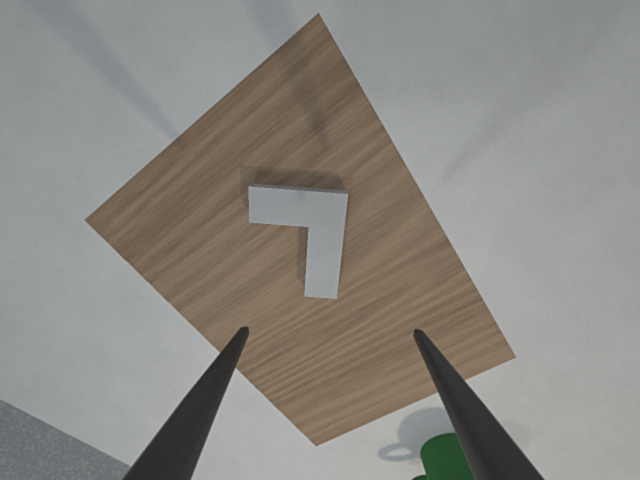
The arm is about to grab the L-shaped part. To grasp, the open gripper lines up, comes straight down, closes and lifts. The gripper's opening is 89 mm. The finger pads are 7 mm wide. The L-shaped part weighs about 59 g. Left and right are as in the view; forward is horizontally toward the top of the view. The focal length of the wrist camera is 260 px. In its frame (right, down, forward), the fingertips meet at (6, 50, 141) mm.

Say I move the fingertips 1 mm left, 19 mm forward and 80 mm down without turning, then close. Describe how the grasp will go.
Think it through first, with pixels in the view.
Open fingertips: (274, 245) and (384, 245)
Their height above the table: 21 mm
Way in: clear.
Between the pads: nothing. They close 5 mm short of it.
Answer: The fingers miss it, and close on air.
